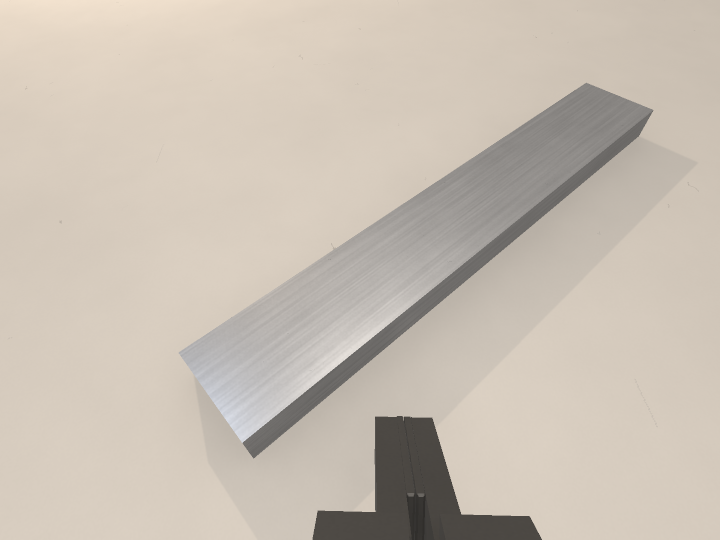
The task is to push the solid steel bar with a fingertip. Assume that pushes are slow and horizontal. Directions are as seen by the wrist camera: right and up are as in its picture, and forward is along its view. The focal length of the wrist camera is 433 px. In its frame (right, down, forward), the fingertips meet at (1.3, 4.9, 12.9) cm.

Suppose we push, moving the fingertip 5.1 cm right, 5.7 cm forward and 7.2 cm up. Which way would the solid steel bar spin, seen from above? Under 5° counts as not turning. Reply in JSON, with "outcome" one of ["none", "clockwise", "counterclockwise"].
{"outcome": "none"}
